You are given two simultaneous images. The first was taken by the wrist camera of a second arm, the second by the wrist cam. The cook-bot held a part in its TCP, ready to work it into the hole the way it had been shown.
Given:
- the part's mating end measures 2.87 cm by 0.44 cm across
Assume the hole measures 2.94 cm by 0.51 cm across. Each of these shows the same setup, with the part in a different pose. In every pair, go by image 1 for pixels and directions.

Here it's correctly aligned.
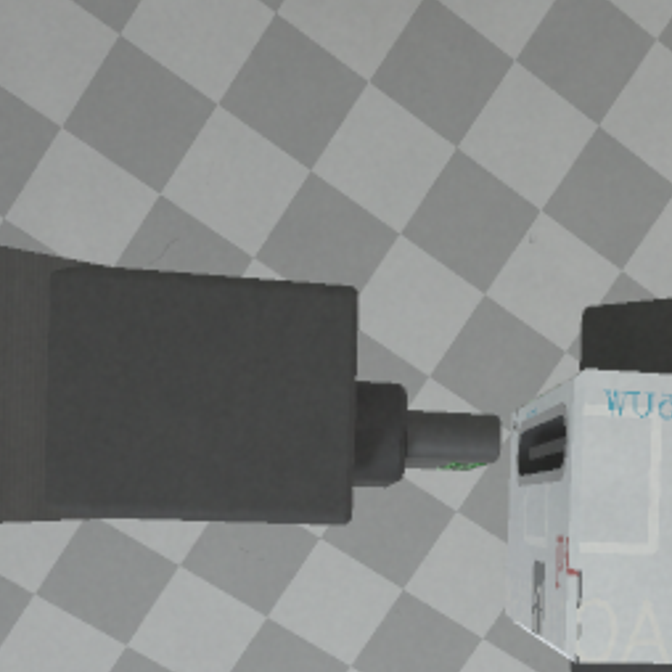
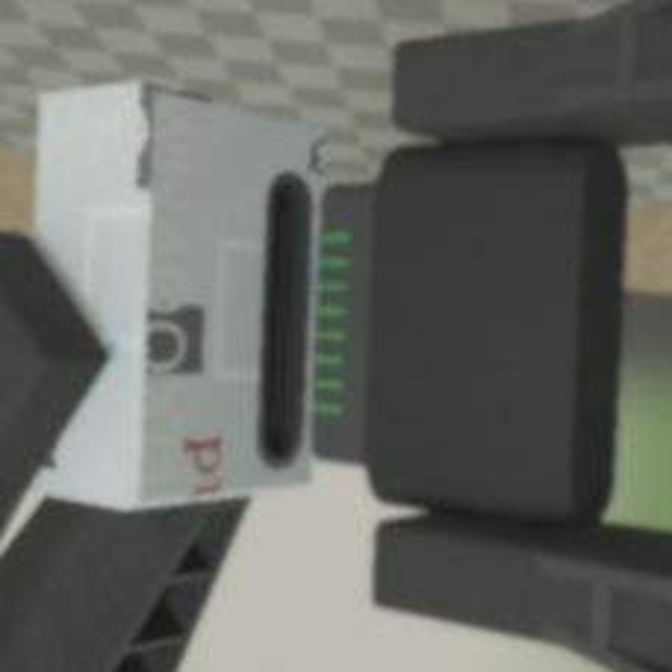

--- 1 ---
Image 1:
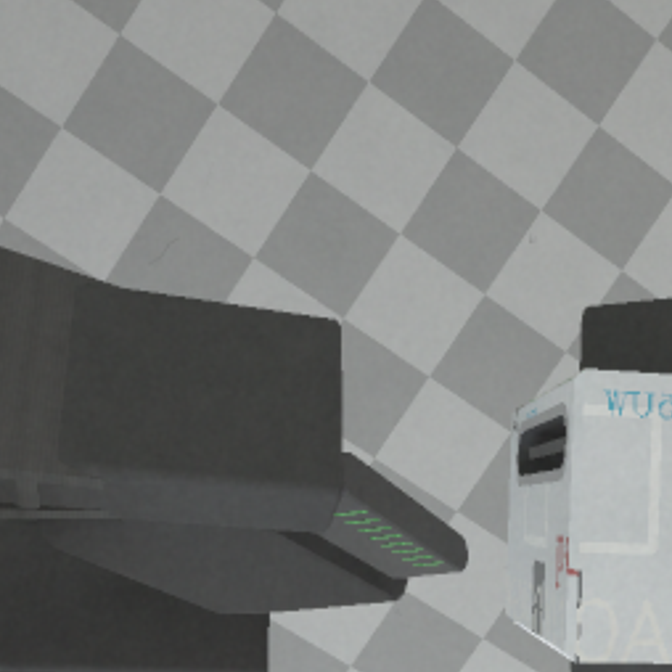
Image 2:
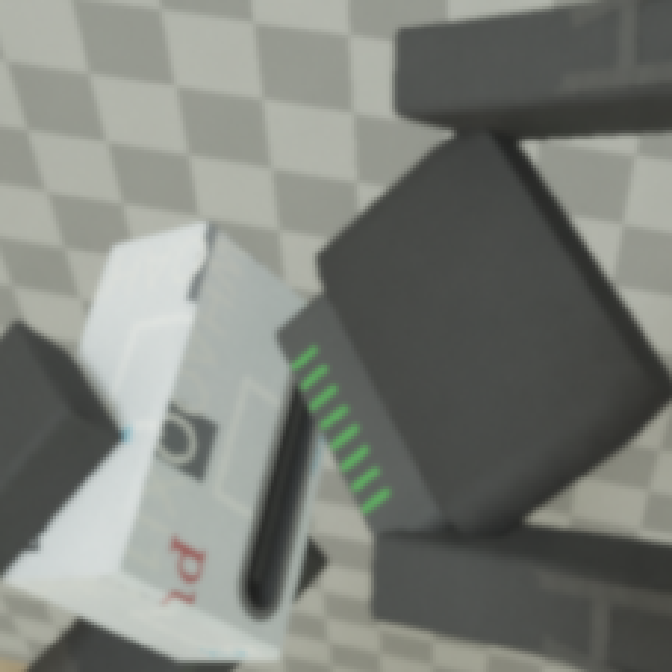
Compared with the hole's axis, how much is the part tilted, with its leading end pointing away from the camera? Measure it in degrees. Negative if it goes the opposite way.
-29

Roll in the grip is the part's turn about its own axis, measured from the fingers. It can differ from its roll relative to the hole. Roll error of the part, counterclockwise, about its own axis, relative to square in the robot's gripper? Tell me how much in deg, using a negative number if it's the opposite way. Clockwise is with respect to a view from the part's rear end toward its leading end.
-11

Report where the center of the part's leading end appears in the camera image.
(412, 517)

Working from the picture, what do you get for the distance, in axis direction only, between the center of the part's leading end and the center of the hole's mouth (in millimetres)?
12.9

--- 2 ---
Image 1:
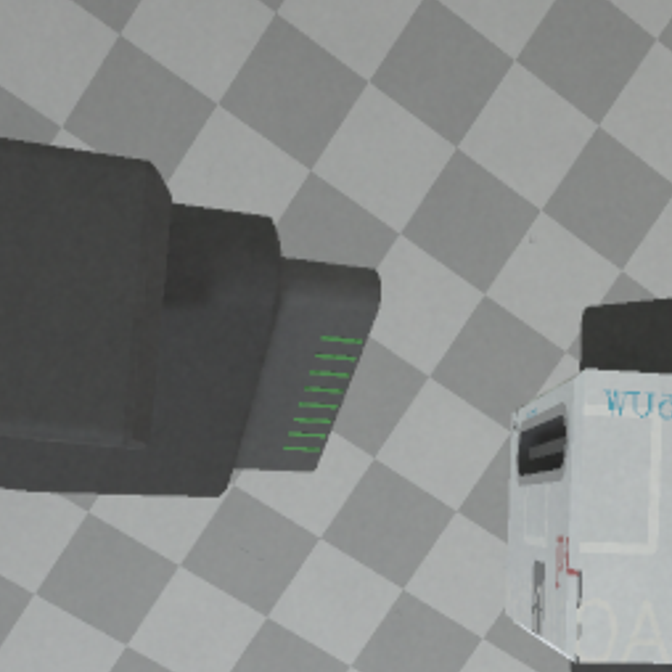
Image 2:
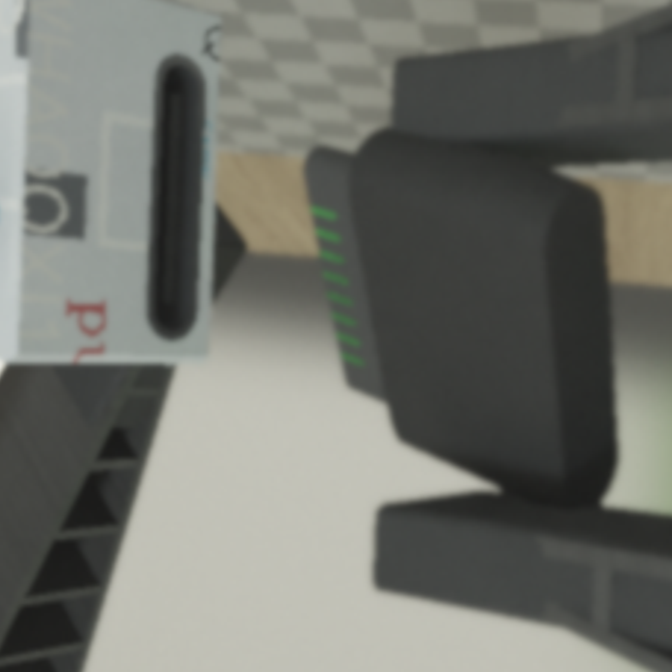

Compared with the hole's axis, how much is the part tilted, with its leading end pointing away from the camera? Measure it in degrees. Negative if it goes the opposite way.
+14

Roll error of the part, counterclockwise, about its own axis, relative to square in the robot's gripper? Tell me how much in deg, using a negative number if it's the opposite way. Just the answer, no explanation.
+31

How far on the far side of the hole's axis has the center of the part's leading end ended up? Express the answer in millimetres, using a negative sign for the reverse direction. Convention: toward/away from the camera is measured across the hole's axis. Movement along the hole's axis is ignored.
-7.4

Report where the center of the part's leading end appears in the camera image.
(342, 379)

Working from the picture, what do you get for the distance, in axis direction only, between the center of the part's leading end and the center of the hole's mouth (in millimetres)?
20.2

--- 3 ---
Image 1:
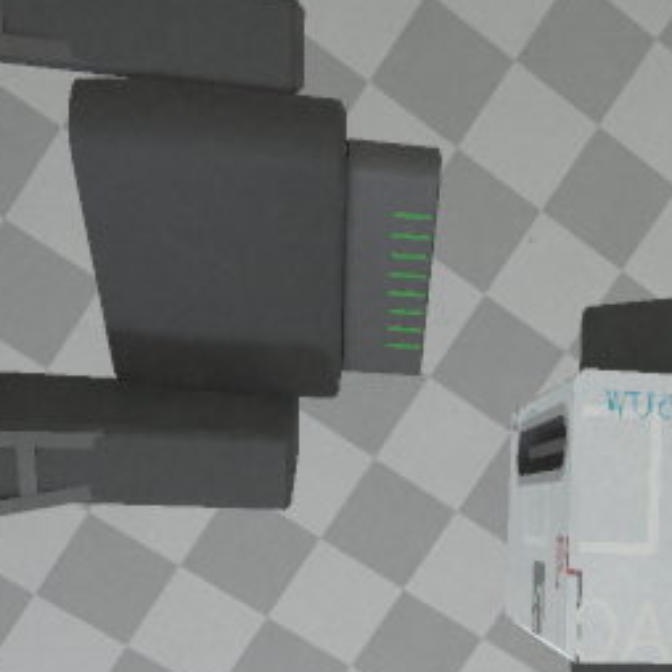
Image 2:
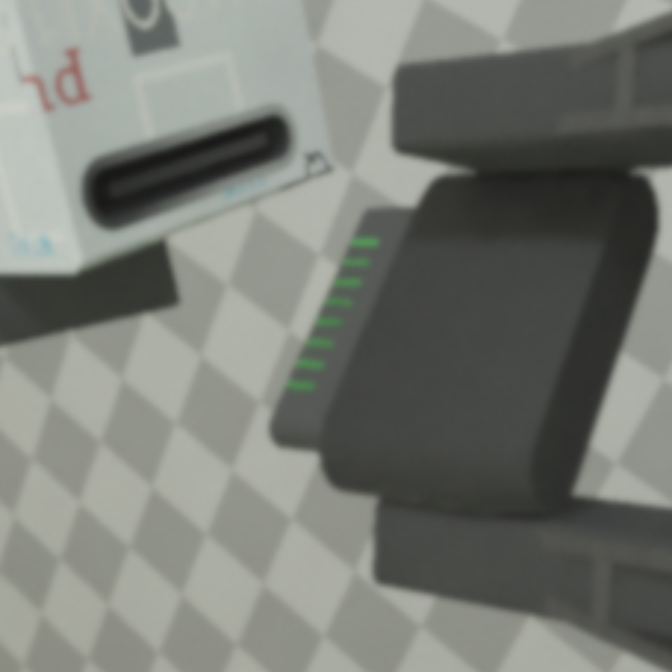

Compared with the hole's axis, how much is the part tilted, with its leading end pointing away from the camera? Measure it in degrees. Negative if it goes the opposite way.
0

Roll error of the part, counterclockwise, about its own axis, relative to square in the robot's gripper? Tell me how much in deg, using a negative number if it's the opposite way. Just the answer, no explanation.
-32

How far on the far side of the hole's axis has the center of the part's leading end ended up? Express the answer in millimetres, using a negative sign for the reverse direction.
+3.8

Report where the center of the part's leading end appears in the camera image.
(429, 271)

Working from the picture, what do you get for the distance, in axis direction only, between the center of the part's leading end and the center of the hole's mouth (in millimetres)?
11.8

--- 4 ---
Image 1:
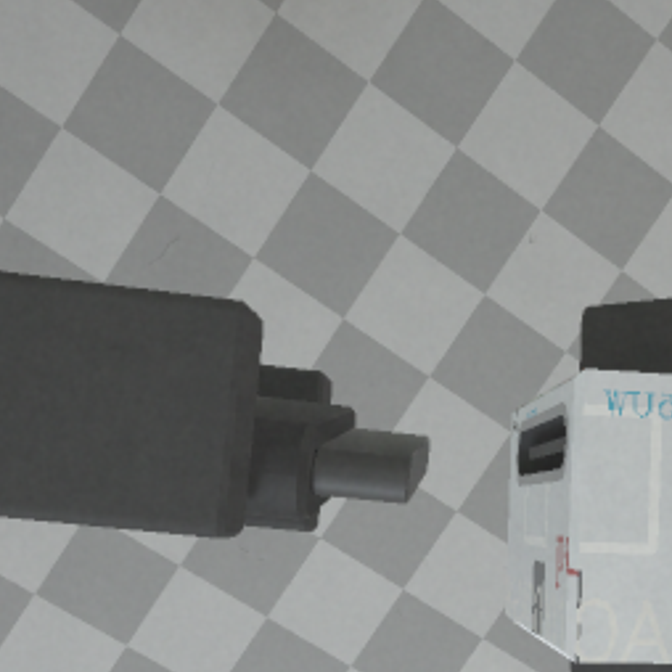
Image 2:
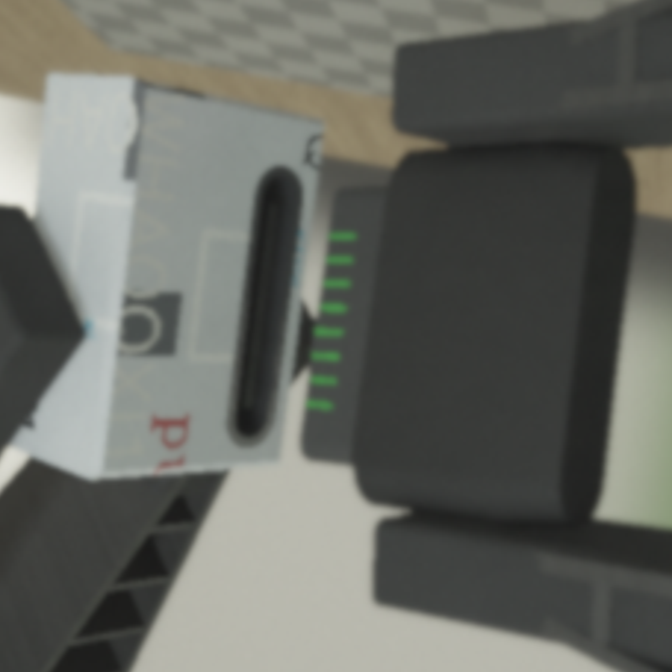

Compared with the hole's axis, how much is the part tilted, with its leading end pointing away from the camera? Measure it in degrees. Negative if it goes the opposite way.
-7

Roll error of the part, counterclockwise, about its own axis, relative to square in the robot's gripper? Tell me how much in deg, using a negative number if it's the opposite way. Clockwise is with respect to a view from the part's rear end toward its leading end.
-9

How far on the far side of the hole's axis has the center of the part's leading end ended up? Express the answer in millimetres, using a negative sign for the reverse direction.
0.0

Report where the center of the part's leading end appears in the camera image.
(420, 466)

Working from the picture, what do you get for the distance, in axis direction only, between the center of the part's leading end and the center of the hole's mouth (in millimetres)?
12.3
